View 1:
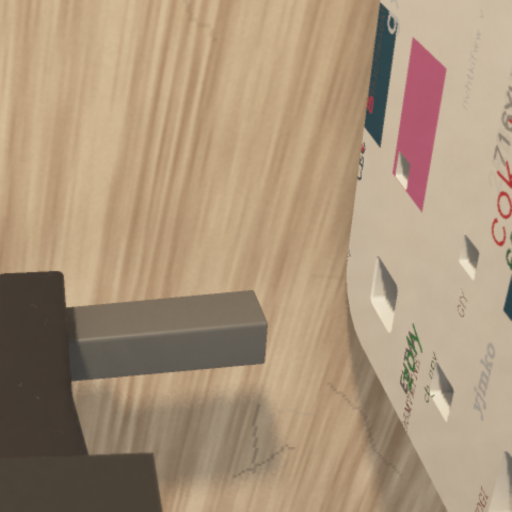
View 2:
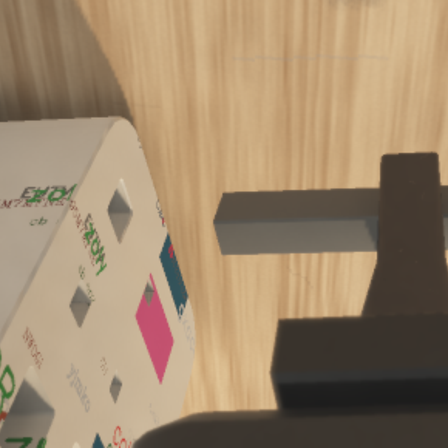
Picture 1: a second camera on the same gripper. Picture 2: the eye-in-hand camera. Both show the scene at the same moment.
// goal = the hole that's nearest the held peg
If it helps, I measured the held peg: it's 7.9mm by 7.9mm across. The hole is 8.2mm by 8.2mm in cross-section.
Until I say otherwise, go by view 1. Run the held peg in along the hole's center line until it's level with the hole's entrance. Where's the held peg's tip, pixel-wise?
(394, 317)
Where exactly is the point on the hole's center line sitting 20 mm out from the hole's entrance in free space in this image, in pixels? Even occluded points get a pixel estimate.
(247, 303)
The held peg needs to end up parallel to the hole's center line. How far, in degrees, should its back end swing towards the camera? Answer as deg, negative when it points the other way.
-0.7
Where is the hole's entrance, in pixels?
(383, 294)
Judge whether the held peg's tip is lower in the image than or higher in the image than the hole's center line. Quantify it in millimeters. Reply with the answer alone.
lower, 3.5 mm
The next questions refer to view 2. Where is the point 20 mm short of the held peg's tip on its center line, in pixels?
(338, 220)
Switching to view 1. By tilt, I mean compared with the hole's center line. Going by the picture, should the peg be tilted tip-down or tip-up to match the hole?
tip-down
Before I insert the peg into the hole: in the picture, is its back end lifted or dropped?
Dropped
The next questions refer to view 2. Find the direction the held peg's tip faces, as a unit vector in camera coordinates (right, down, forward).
[-0.99, 0.04, 0.10]
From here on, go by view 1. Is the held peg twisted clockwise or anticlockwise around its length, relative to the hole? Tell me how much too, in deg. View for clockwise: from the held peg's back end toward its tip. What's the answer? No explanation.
clockwise, 1.8 degrees
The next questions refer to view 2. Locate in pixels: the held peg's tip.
(222, 223)
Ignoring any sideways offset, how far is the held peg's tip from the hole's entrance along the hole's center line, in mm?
19.4 mm
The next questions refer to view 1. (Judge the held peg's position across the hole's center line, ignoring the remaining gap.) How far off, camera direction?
3.4 mm too close to the camera.
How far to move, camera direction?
3.4 mm away from the camera.
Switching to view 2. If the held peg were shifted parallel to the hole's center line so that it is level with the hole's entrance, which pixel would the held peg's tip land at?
(111, 227)
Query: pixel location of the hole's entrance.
(120, 211)
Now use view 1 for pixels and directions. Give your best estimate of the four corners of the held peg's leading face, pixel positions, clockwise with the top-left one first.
(253, 288), (268, 323), (265, 365), (250, 329)
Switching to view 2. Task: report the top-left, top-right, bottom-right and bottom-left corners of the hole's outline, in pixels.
(121, 178), (133, 212), (119, 244), (107, 209)
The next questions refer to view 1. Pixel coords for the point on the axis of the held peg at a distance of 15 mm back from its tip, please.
(155, 336)
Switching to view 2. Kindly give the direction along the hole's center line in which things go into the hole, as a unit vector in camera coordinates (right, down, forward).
[-1.00, 0.05, 0.07]
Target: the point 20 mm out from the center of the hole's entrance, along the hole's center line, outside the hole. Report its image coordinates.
(231, 206)
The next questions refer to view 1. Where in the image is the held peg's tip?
(259, 326)
